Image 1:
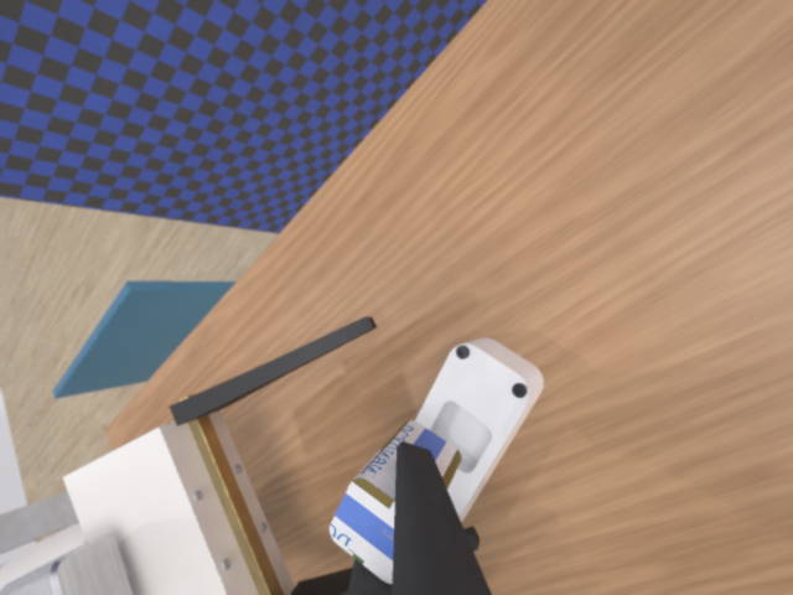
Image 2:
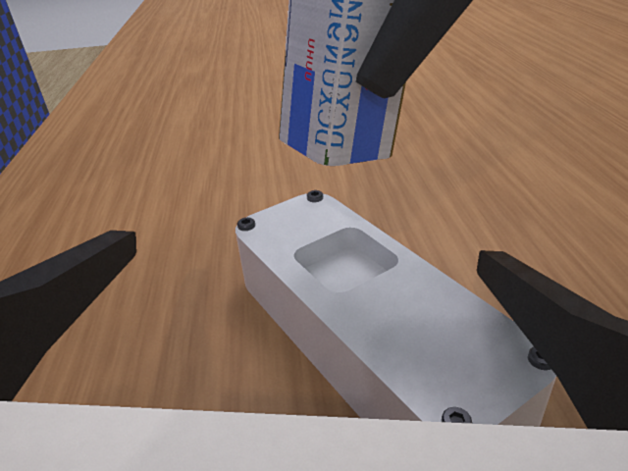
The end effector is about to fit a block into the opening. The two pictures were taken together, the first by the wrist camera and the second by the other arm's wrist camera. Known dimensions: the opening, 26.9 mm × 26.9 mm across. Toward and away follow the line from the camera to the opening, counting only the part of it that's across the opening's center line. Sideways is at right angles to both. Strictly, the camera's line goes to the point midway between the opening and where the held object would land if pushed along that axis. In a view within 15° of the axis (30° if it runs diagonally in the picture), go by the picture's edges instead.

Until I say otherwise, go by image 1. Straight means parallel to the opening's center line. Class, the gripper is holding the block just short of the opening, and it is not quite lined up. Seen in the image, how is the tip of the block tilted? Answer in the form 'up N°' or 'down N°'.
up 11°

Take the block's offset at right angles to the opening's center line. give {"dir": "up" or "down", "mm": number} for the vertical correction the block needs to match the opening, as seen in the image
{"dir": "down", "mm": 1}

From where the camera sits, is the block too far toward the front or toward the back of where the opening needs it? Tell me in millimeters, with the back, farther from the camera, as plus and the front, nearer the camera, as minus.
-3 mm

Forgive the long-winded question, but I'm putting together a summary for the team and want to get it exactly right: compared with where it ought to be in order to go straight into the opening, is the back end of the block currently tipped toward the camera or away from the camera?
Toward

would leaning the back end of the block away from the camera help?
yes

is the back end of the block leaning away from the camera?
no
